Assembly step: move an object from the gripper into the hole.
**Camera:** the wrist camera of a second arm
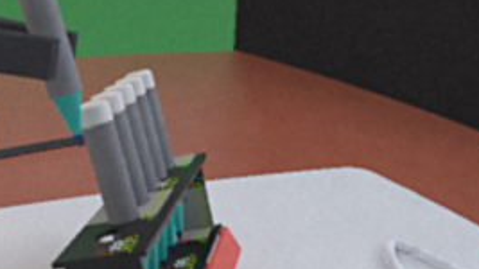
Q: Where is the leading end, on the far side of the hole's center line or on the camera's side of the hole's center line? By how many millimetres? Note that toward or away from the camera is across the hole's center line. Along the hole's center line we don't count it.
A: Can't tell exactly from this view: somewhere between 3 mm to the camera's side and 7 mm to the far side. I'd look again from closer, or from another side.
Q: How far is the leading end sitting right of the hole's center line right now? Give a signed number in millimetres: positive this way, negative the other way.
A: -2
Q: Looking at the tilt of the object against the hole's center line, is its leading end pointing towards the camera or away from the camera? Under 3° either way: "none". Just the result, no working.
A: none
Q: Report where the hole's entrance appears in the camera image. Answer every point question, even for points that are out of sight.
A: (111, 234)
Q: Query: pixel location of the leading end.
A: (81, 147)
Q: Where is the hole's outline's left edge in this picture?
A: (94, 239)
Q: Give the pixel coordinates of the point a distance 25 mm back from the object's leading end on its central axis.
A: (62, 83)
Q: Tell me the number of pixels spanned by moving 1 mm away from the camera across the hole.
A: 0.8
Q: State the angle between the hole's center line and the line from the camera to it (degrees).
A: 72
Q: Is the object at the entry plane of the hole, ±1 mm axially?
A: no
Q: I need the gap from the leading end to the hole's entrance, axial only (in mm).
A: 35
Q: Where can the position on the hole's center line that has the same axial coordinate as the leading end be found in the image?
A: (86, 147)
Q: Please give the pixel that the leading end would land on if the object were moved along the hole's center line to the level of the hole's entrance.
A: (106, 233)
